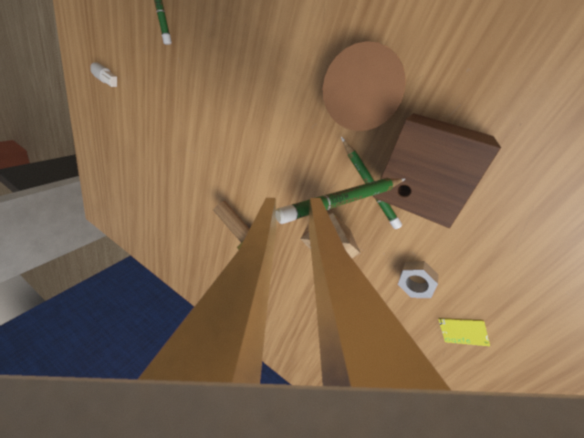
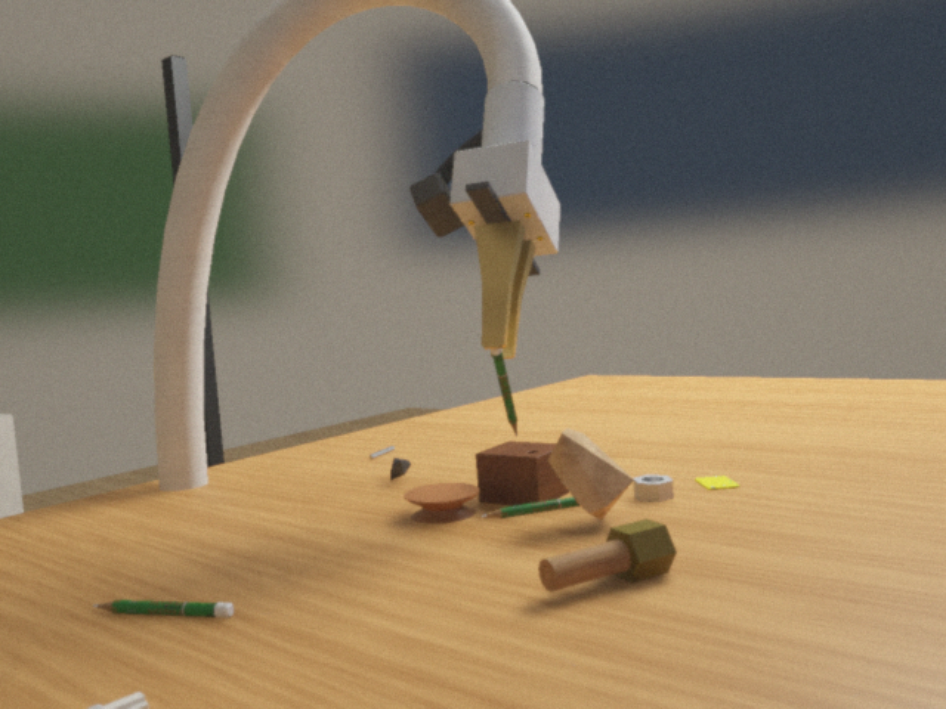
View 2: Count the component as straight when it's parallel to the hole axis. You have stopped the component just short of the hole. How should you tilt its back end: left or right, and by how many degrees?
Right, 7°
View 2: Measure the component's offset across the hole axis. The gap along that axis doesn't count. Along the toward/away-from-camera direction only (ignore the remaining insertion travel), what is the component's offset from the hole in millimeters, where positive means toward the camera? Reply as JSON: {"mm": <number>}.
{"mm": -4}
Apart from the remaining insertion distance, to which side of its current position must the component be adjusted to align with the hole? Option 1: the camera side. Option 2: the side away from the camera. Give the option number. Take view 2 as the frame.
1
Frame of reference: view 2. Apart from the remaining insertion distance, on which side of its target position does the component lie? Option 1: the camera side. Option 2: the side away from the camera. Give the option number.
2
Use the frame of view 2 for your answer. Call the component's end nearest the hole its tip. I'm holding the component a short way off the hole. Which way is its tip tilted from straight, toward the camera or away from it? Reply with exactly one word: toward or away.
away
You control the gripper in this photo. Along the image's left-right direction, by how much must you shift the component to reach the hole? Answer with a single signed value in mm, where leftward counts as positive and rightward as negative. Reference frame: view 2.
-11 mm
